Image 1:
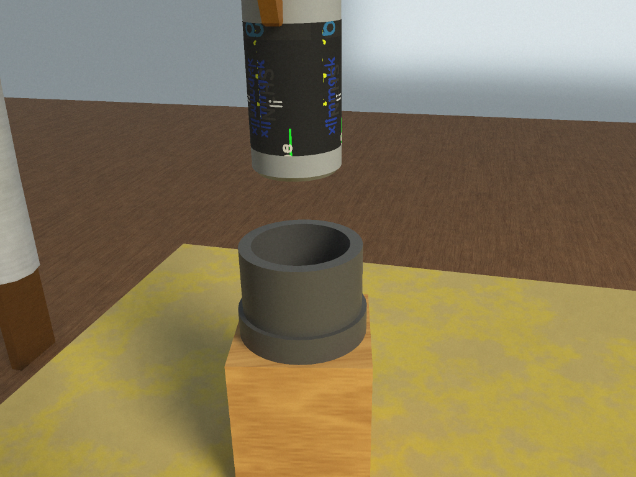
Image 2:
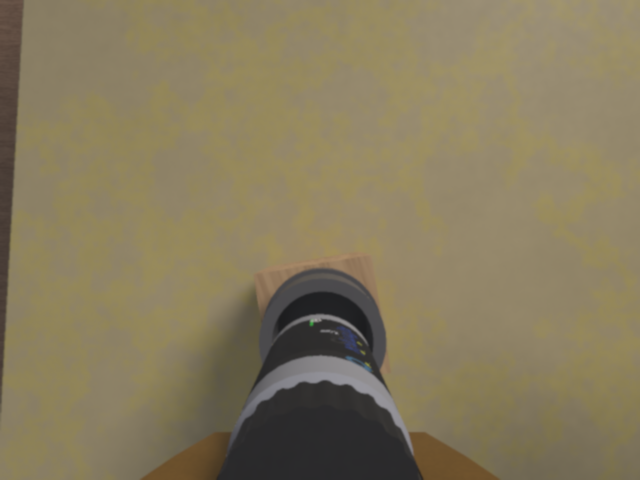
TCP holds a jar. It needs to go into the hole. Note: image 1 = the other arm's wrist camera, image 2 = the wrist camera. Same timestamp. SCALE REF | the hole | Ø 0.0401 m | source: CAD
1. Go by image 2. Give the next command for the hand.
It's lined up and straight, so slide it straight in.
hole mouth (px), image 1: (300, 243)
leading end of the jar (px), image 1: (297, 169)
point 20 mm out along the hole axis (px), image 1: (299, 196)
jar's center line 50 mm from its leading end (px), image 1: (292, 31)
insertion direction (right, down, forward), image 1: [0.02, 0.91, 0.41]
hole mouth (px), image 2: (322, 342)
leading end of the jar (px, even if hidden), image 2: (319, 365)
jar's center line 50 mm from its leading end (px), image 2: (319, 430)
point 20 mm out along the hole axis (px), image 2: (323, 355)
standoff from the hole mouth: 30.8 mm
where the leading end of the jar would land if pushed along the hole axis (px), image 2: (319, 344)
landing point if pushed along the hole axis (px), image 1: (299, 242)
